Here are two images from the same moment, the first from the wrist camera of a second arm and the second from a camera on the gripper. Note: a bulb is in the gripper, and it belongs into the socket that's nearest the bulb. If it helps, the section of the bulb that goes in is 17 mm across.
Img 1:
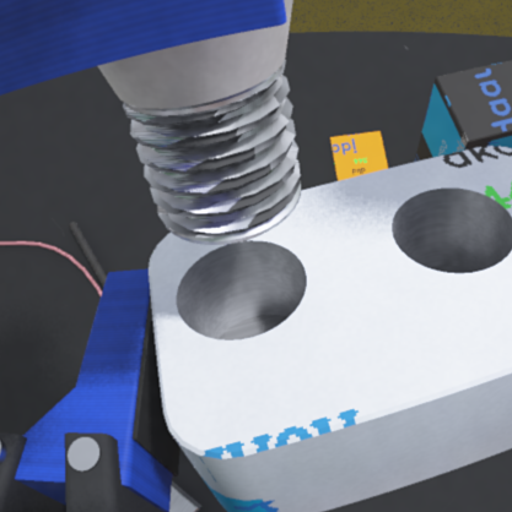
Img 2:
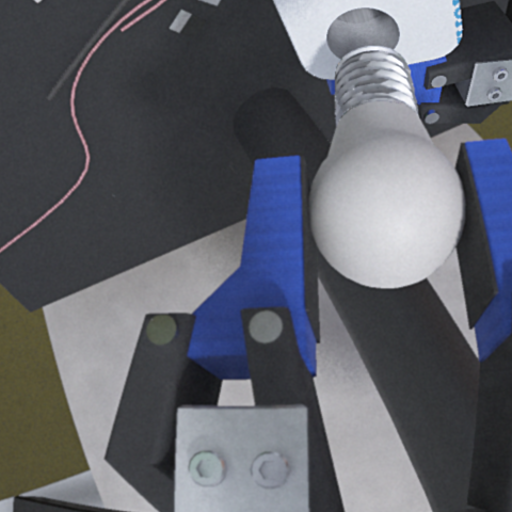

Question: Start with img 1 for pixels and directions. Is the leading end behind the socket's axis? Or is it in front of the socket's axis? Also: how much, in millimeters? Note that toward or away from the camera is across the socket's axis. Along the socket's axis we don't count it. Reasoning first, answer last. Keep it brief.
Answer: Img 1: leading end at (231, 200), socket at (240, 286)
Img 2: leading end at (372, 73), socket at (363, 37)
Let g be the gap along the axis, d the offset away from img 1's camera, and s the offset to the right in img 1
s ≈ 1.9 mm
In img 1 it looks 9.8 mm out along the axis: 0.7 g + 0.72 d - 0.01 s = 9.8
In img 2 it looks 0.6 mm across the axis (right is positive): -0.99 d - 0.12 s = 0.6
Solving: g = 14.9 mm, d = -0.8 mm
=> 0.8 mm in front
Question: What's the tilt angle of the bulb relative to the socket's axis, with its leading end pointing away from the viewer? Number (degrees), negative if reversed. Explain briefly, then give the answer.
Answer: If it were straight, the bulb would be seen about 53° from end-on
It's seen about 54° from end-on
Its rear end leans 54 - 53 = 1° away from the viewer, so its leading end points toward the viewer
=> -1
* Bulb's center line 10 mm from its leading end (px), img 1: (213, 125)
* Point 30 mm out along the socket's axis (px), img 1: (179, 88)
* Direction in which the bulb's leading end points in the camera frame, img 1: [0.13, 0.67, 0.73]
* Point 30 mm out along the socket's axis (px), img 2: (377, 131)
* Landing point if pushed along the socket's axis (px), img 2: (364, 30)
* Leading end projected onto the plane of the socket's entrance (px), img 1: (255, 287)
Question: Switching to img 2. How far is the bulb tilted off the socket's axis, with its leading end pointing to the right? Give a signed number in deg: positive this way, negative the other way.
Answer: 1
